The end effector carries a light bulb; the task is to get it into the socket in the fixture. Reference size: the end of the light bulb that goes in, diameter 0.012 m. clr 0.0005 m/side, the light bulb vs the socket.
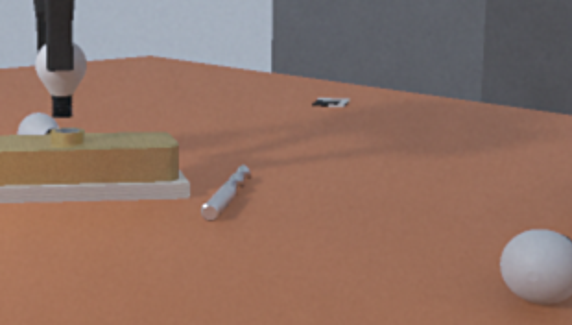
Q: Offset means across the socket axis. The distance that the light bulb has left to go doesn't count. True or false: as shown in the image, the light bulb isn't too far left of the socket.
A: False
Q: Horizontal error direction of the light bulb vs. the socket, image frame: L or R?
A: L
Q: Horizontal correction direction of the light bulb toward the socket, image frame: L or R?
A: R
